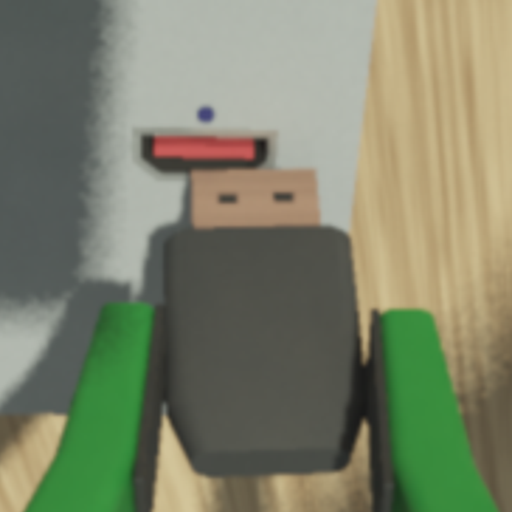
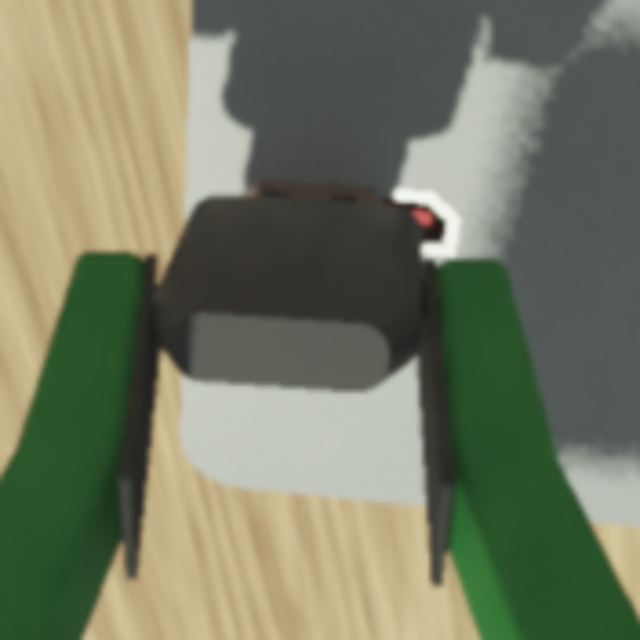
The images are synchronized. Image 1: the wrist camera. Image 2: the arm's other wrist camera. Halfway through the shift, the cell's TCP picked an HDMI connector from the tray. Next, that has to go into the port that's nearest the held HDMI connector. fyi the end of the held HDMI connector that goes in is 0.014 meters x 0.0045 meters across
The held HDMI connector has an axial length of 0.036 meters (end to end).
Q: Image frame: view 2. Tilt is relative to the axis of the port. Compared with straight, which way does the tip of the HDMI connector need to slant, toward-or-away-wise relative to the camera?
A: Toward the camera
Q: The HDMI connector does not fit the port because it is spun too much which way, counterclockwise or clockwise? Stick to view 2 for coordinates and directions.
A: counterclockwise
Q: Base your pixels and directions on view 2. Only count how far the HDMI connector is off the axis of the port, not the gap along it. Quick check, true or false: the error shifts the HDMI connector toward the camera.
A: True
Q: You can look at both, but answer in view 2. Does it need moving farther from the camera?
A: Yes.
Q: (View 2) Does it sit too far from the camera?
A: No.
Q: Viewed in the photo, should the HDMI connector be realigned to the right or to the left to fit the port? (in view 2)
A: Right
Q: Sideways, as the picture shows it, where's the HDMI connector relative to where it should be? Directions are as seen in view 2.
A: Too far left
